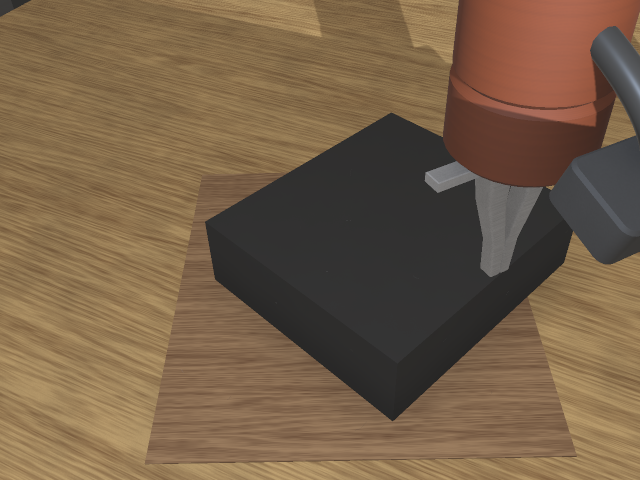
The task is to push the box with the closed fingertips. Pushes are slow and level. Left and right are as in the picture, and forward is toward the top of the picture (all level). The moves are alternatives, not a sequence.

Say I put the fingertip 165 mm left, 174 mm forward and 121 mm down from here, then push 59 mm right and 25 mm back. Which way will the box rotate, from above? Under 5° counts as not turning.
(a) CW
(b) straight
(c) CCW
b

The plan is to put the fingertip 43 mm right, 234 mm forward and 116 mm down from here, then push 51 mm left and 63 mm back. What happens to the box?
It slides along with almost no turn.

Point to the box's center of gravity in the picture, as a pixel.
(391, 243)
